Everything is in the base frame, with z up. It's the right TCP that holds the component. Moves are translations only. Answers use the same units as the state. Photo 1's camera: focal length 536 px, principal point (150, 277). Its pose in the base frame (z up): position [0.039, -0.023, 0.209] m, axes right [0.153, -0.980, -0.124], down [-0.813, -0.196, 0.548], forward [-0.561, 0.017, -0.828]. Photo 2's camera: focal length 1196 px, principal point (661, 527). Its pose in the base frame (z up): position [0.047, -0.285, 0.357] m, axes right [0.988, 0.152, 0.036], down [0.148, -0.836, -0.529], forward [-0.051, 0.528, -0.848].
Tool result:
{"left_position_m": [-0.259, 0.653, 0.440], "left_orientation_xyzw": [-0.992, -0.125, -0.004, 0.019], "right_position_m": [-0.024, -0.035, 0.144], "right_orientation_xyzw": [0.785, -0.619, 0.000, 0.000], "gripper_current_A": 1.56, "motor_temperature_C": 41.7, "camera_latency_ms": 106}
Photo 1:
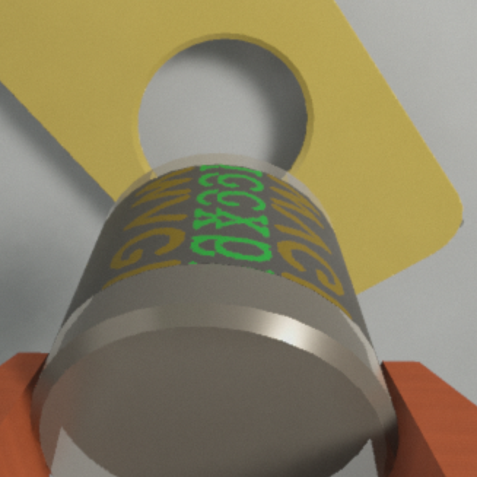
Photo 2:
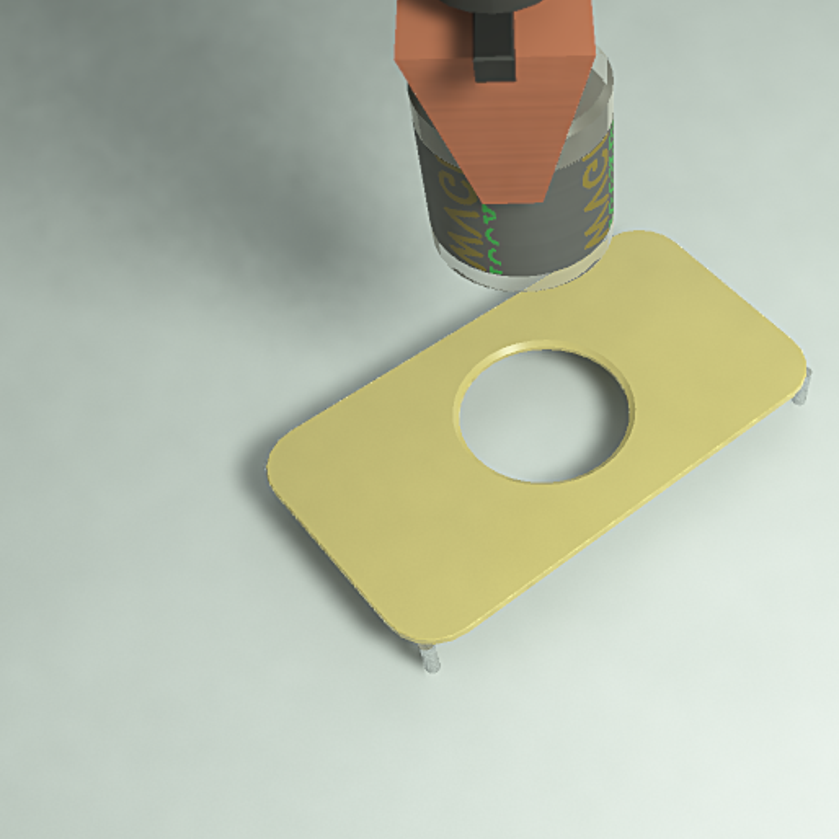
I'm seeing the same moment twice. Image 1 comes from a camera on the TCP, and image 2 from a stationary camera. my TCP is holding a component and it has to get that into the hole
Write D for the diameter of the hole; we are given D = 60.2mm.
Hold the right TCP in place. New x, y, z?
[-0.024, -0.035, 0.144]

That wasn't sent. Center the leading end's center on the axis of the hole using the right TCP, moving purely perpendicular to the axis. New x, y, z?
[-0.022, -0.035, 0.144]

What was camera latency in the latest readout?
106 ms
